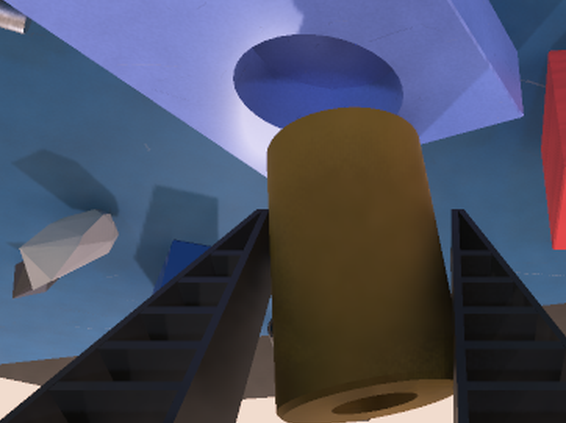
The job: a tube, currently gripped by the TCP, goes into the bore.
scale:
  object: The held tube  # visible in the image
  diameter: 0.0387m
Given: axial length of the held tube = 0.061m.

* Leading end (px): (345, 153)
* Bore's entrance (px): (320, 92)
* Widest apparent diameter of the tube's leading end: 154 px
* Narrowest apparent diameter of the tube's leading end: 82 px
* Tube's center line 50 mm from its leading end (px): (368, 350)
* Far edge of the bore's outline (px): (316, 137)
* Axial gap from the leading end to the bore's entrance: 0.76 cm
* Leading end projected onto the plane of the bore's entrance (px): (347, 128)
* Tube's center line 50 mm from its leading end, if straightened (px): (325, 353)

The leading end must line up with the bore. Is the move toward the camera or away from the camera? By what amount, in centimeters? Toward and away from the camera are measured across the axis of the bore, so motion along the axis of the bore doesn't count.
Toward, 1.41 cm

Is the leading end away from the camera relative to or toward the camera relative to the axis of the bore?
Away

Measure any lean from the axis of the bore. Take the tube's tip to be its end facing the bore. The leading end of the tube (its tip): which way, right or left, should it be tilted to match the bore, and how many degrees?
Right, 10°

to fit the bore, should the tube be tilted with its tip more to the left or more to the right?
right

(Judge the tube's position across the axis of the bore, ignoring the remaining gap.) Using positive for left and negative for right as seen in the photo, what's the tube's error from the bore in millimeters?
-7.8 mm
